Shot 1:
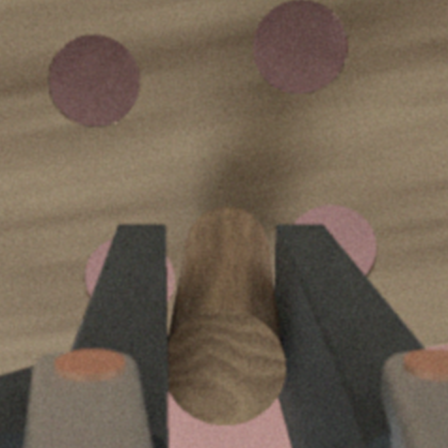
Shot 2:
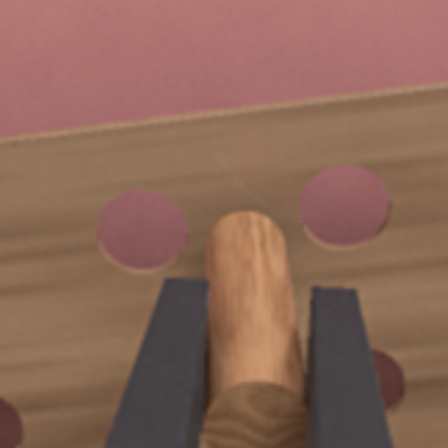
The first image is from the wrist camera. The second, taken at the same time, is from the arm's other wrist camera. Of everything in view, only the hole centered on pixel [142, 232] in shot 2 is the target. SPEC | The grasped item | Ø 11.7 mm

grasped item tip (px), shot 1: (226, 247)
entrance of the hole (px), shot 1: (330, 250)
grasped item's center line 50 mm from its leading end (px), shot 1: (224, 363)
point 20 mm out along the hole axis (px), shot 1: (344, 286)
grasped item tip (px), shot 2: (244, 249)
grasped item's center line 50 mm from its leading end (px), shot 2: (257, 422)
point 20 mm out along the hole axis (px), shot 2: (135, 288)
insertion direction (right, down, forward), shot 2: [0.00, -0.38, 0.93]
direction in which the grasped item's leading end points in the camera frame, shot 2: [0.00, -0.38, 0.93]
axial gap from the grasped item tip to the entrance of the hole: 3.0 mm
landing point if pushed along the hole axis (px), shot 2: (244, 241)
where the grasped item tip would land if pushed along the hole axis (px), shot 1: (227, 242)

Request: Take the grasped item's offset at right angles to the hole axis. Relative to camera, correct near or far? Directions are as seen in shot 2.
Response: Near

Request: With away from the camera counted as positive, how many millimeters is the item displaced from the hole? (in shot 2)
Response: 1.2 mm

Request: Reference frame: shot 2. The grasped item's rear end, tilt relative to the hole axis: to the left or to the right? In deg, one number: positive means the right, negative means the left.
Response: 0.0

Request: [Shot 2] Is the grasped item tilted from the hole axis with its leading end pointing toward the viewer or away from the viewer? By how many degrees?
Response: 0.0°
